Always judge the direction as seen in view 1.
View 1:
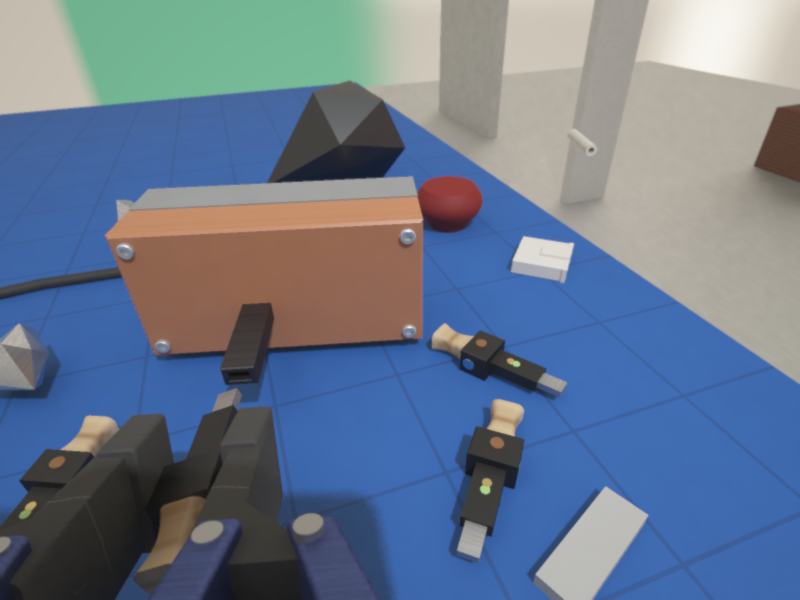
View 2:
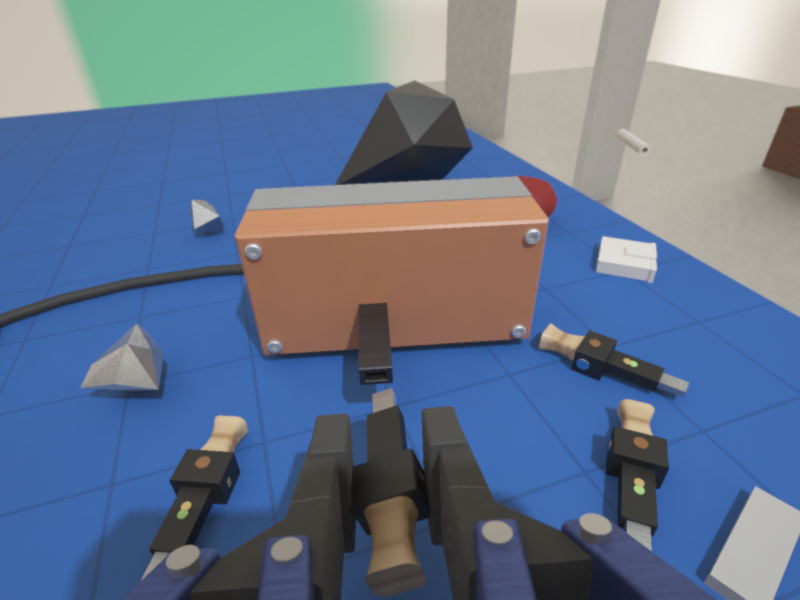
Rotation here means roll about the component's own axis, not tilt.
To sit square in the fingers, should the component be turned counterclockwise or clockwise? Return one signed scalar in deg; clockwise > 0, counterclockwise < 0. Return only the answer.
18.5
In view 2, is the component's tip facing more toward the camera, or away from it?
away
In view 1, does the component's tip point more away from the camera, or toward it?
away
